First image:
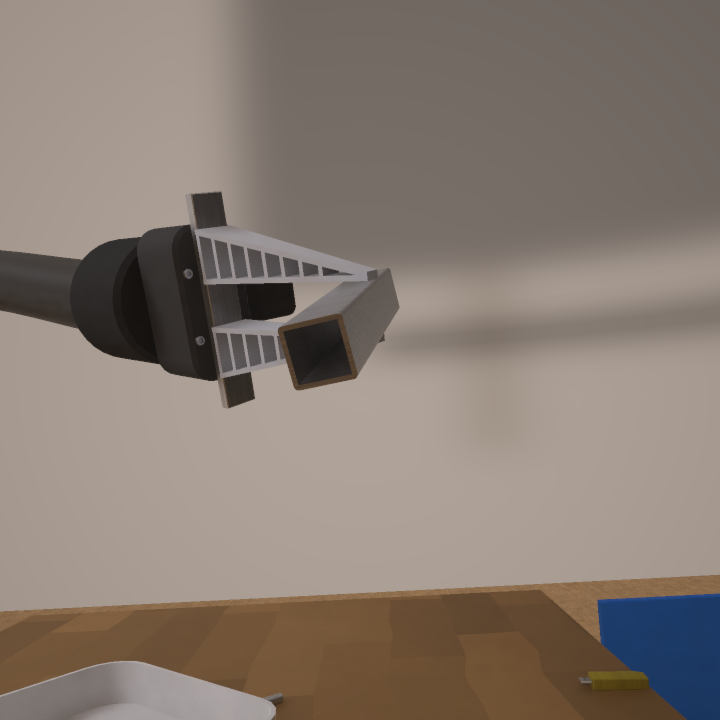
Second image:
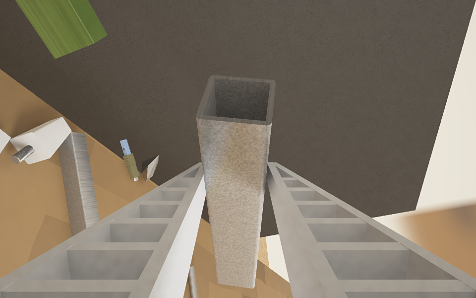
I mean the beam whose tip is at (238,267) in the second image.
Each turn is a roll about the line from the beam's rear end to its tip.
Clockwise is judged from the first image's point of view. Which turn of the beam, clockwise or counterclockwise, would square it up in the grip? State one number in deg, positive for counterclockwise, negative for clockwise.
-8
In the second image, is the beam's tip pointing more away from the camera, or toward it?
away
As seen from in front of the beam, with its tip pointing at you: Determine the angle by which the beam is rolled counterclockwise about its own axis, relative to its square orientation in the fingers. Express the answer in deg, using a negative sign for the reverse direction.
8
